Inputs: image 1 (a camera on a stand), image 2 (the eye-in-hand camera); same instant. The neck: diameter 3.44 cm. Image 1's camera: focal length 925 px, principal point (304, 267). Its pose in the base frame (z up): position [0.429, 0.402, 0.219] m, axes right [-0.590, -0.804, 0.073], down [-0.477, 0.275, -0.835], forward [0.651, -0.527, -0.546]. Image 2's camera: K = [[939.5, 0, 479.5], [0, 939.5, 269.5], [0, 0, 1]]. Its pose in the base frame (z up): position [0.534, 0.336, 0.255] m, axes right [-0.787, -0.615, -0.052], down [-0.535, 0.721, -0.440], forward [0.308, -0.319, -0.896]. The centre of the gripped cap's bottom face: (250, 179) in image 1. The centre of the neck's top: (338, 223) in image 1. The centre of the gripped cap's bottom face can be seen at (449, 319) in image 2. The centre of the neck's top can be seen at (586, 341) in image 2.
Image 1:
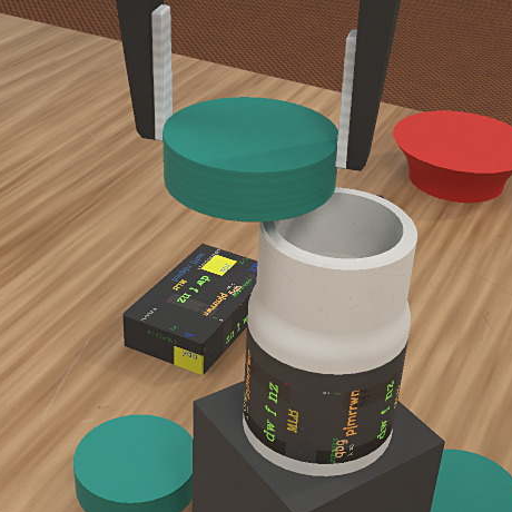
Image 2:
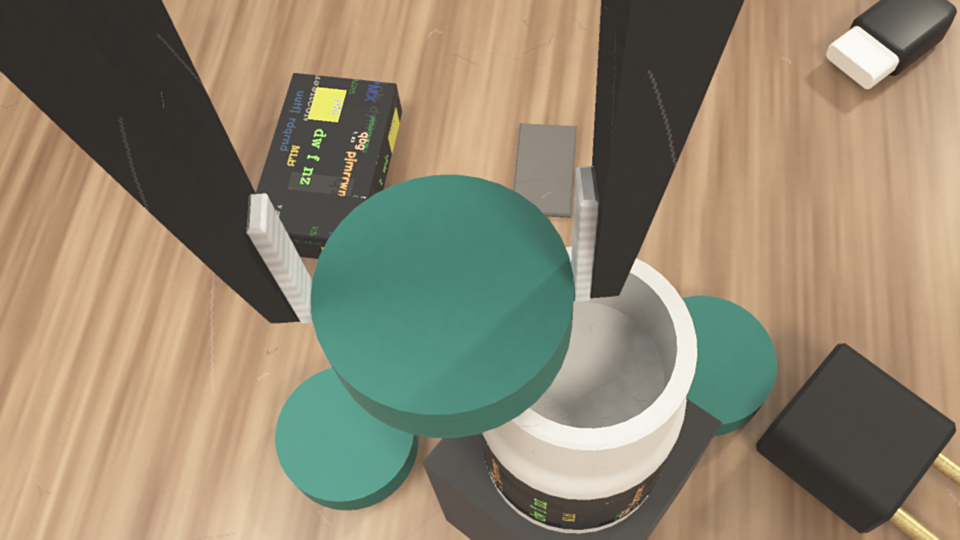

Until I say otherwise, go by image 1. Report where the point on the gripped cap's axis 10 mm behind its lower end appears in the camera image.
(251, 138)
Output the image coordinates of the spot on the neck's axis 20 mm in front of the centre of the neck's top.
(347, 139)
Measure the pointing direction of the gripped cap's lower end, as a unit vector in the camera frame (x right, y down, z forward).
[-0.06, 0.84, 0.54]
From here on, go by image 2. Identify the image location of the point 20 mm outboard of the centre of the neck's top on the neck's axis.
(593, 286)
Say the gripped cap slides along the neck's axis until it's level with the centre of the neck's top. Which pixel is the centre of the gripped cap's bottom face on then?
(451, 332)
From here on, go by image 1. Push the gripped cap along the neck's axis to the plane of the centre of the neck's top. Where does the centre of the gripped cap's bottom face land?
(249, 200)
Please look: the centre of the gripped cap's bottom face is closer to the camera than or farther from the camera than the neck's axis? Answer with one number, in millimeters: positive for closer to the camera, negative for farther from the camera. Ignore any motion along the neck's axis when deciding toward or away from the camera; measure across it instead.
-7.1
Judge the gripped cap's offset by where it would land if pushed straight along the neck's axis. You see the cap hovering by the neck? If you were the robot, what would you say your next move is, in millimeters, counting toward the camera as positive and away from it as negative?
+7.1 mm
